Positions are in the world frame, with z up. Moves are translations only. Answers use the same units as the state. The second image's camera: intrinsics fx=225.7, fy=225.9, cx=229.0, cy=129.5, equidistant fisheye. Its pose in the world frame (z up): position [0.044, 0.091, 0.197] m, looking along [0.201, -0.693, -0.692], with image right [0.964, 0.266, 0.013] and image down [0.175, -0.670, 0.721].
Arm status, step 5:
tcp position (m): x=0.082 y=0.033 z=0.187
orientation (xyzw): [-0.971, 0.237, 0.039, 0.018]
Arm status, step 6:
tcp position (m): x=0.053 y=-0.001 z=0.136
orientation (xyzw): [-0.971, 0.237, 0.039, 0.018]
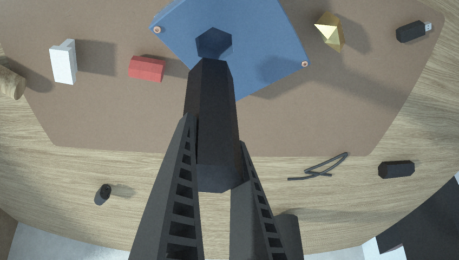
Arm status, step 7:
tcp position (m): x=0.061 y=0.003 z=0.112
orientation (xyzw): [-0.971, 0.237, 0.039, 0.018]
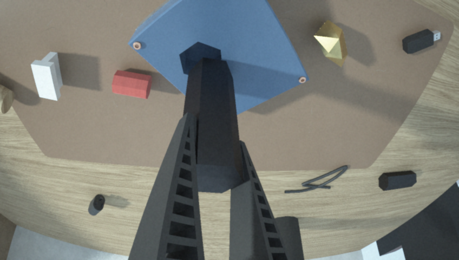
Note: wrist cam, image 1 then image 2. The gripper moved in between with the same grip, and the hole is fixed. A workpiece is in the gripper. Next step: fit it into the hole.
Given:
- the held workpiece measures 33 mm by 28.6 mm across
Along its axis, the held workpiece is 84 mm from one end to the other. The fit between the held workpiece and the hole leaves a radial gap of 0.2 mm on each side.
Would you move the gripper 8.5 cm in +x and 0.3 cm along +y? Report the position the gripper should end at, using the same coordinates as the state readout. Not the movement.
x=0.146 y=0.006 z=0.112
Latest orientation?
[-0.971, 0.237, 0.039, 0.018]
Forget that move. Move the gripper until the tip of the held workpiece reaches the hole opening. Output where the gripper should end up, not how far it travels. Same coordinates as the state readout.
x=0.052 y=0.012 z=0.111
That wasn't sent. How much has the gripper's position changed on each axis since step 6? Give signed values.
x=0.008 y=0.004 z=-0.024
